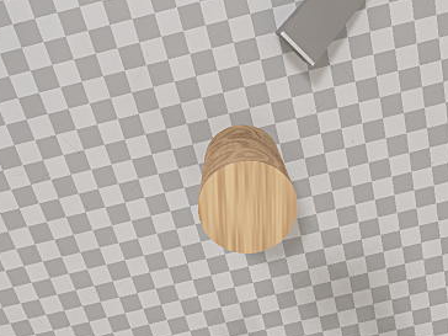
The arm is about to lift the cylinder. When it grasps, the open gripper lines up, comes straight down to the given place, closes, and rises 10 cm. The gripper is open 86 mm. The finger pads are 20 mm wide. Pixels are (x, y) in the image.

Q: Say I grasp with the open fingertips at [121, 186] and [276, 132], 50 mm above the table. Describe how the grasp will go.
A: It slips out as the fingers close.
